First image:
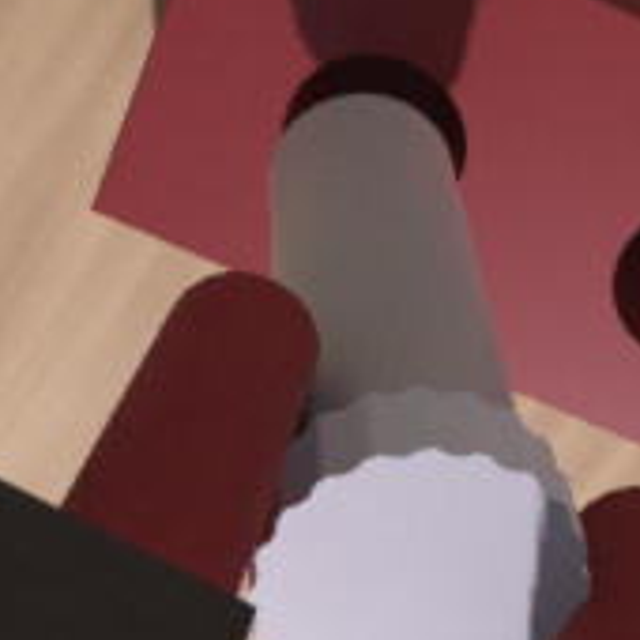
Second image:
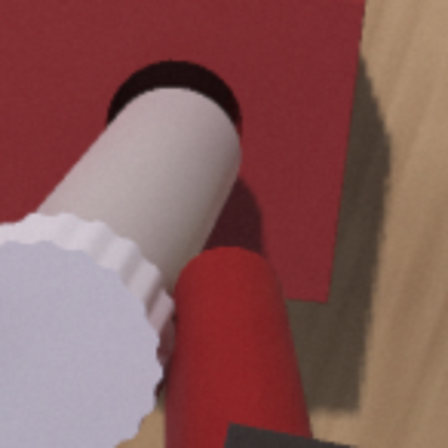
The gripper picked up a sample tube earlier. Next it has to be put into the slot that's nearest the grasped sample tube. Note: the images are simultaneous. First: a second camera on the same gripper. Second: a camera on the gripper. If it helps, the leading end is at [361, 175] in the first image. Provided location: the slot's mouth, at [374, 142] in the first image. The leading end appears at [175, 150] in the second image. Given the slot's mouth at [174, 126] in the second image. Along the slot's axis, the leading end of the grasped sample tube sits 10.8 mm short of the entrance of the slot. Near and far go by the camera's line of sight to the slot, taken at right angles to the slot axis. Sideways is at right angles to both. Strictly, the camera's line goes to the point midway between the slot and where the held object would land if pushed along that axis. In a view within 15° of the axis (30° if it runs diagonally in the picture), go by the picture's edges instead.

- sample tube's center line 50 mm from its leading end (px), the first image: [400, 445]
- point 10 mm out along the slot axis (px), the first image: [359, 179]
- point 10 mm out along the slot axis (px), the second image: [176, 143]
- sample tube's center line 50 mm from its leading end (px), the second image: [88, 282]
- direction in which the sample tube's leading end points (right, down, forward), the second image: [0.27, -0.21, 0.94]
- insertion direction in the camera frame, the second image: [0.05, -0.17, 0.98]
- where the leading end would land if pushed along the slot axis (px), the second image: [173, 132]
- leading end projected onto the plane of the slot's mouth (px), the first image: [377, 136]
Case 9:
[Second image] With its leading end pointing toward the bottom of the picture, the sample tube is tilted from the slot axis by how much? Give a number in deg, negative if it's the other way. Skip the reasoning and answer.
-3
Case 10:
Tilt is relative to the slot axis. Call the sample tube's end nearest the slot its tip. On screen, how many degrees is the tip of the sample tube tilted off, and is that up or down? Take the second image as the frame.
3°, up
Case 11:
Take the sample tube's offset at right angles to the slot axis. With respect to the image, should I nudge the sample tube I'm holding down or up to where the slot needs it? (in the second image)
up
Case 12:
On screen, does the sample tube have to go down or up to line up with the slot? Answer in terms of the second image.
Up
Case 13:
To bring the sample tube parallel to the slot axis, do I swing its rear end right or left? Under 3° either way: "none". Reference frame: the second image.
right
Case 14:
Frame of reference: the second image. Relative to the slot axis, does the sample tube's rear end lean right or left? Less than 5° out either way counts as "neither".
left
